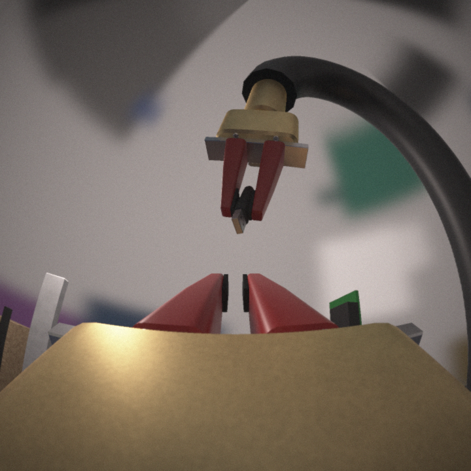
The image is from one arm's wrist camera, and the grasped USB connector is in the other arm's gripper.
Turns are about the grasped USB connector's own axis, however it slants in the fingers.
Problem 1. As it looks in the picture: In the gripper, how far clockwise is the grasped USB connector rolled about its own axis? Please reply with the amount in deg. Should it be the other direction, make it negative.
-18
